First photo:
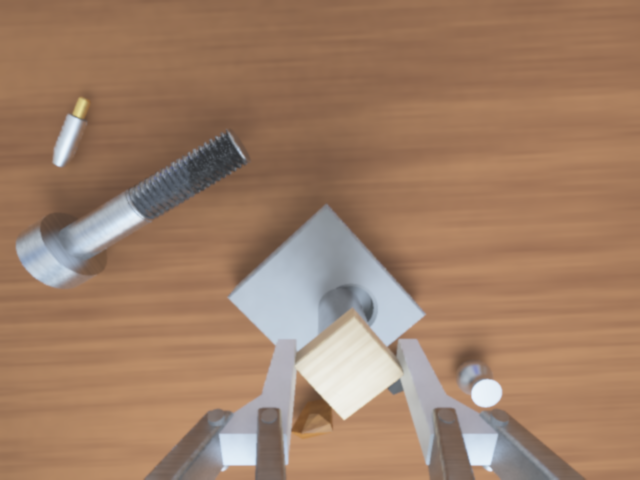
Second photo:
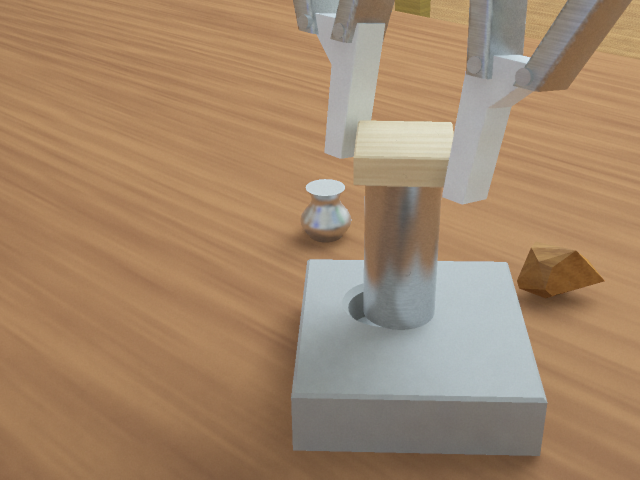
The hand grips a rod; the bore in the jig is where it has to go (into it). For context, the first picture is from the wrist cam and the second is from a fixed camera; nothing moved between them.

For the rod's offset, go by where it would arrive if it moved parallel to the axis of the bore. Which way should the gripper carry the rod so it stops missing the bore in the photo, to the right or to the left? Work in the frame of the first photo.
It should carry it to the right.
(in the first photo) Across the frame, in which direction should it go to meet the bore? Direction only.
right
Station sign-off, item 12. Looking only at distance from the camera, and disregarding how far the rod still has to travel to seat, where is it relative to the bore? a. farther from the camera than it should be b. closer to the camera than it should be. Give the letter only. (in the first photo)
b
